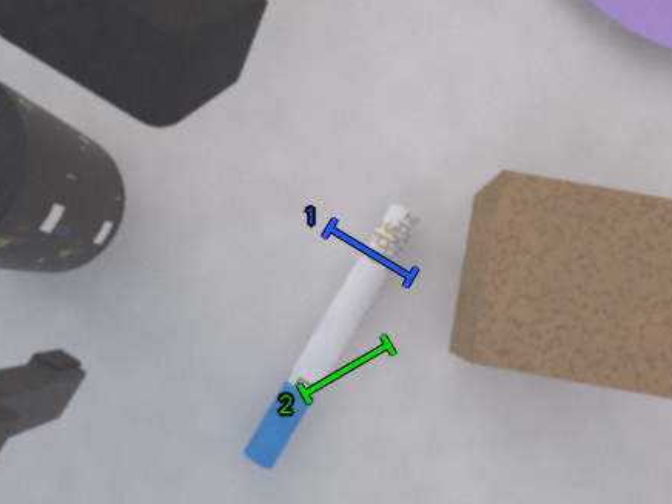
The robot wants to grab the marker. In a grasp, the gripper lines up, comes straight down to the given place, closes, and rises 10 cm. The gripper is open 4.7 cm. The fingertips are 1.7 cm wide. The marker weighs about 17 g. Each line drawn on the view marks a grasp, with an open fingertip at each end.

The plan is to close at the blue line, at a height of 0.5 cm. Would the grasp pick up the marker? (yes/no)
yes
